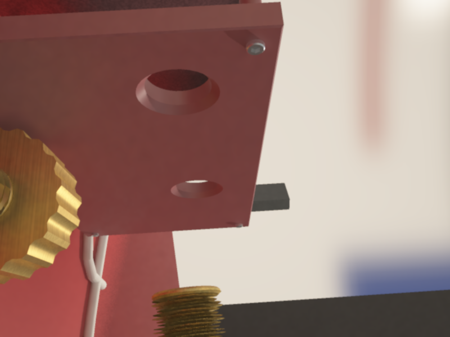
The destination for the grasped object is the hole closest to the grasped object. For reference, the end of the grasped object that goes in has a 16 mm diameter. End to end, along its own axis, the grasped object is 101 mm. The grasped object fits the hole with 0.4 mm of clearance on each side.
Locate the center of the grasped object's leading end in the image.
(186, 291)
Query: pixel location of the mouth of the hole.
(178, 94)
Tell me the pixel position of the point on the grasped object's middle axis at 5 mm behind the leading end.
(187, 314)
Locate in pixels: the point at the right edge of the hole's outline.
(211, 93)
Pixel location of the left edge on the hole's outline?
(144, 94)
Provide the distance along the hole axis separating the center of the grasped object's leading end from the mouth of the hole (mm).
47 mm
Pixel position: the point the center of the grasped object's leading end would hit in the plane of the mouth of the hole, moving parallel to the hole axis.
(181, 110)
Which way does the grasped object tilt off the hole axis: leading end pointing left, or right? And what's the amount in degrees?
Left, 3°
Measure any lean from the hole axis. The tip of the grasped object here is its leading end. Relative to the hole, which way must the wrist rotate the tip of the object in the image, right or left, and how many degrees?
Right, 3 degrees
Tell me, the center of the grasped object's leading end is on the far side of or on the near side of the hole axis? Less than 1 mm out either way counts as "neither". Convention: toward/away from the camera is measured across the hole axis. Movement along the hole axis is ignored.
Far side
